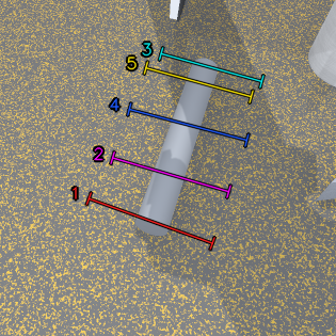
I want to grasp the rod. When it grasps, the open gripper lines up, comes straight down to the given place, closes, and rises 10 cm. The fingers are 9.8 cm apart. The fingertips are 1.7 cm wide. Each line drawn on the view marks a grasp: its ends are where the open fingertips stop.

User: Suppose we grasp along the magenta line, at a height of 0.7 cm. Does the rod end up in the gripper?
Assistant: Yes.
